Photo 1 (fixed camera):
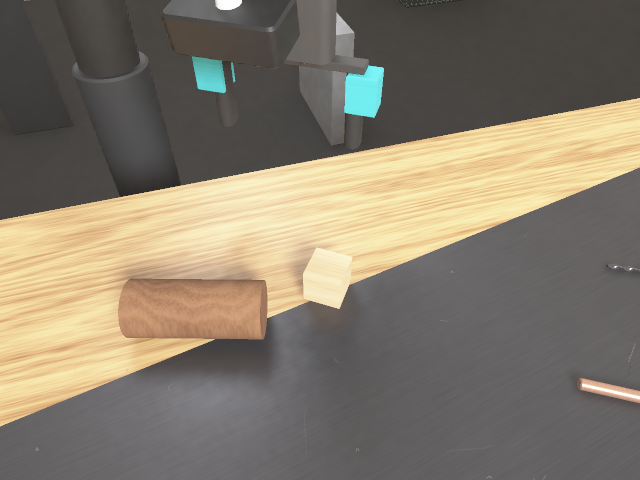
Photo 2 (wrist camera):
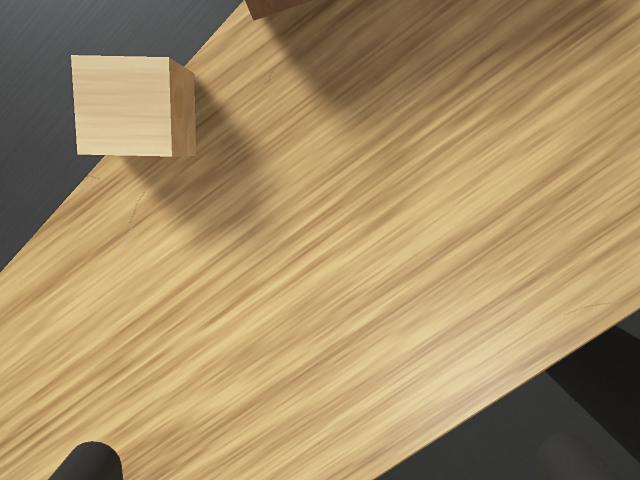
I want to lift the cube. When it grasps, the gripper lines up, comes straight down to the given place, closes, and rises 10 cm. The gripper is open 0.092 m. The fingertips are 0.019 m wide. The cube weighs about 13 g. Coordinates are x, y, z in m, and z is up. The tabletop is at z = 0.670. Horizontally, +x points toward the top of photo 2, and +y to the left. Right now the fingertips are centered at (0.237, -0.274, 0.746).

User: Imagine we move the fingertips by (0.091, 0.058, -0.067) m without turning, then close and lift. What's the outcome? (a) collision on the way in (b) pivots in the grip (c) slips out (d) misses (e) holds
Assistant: e

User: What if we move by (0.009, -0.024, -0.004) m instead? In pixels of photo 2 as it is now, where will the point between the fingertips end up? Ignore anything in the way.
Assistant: (432, 423)
